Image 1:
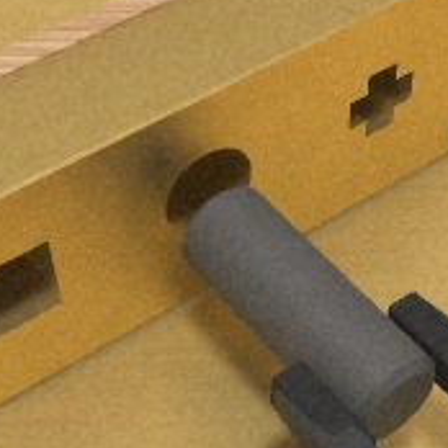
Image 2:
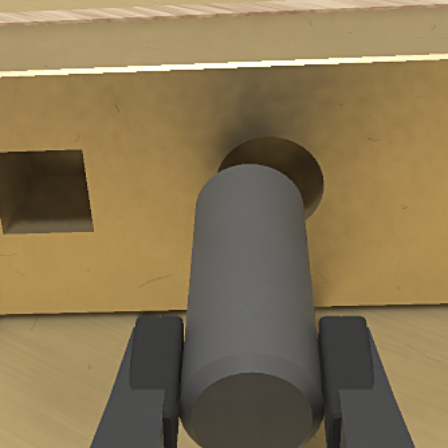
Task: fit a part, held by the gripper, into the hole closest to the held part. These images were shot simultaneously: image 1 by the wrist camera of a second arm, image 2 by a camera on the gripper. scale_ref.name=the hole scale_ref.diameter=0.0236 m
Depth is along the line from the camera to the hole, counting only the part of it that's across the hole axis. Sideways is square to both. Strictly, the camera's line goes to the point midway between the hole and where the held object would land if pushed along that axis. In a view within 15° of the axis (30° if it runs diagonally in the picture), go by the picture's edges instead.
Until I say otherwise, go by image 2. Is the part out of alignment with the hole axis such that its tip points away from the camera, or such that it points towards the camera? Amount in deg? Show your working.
If it were straight, the part would be seen about 30° from end-on
It's seen about 32° from end-on
Its back end leans 32 - 30 = 2° away from the camera, so its tip points towards the camera
=> 2 degrees towards

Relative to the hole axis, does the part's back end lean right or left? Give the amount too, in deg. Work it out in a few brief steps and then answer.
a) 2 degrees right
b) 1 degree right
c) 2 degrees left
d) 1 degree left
Tip at (249, 206)
50 mm back along its center line: (251, 371)
If it were straight, that would be at (239, 362)
The difference has a component of 12.2 px right
At about 6.19 px/mm, that's 12.2 / 6.19 = 2.0 mm
Its back end leans asin(2.0 / 50) = 2° that way, so its tip points left
=> a

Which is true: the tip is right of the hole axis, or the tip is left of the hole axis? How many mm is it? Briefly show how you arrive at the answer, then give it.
Tip at (249, 206), hole at (269, 185)
Gap along the axis ≈ 9.2 mm
Pushed straight in, it lands at (250, 184)
Its miss has a component of 18.8 px left
Scale that way ≈ 4.6 px/mm
Offset = 18.8 / 4.6 = 4.1 mm
=> 4.1 mm left
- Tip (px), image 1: (217, 222)
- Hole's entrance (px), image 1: (209, 191)
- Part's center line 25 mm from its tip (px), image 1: (287, 293)
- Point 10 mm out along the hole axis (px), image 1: (234, 217)
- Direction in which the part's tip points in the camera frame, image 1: [-0.62, -0.63, 0.48]
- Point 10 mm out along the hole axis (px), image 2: (269, 208)
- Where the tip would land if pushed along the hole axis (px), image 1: (194, 198)

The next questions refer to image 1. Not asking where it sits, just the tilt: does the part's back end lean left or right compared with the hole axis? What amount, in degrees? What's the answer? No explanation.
1 degree right
